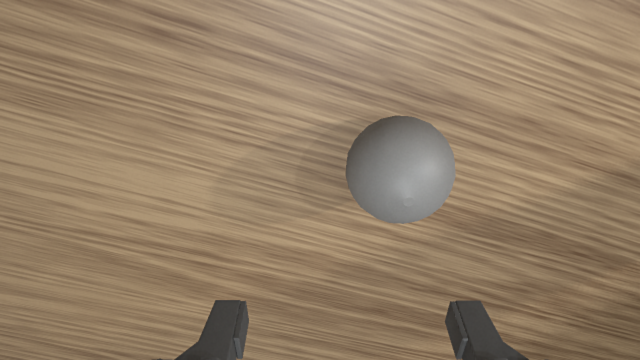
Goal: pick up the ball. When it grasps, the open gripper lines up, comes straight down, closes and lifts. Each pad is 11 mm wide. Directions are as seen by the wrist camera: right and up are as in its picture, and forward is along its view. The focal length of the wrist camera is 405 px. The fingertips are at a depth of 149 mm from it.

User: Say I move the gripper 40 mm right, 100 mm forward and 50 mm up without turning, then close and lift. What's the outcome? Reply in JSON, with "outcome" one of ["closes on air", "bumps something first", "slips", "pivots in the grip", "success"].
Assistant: {"outcome": "success"}

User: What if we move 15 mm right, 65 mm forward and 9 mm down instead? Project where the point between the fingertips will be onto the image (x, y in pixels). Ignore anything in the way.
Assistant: [367, 288]

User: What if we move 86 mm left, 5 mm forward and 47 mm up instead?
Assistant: [119, 182]

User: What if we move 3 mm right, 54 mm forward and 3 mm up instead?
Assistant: [345, 269]

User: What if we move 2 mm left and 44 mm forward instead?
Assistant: [337, 280]

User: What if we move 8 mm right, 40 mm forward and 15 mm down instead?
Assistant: [358, 314]

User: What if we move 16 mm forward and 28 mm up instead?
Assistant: [344, 228]
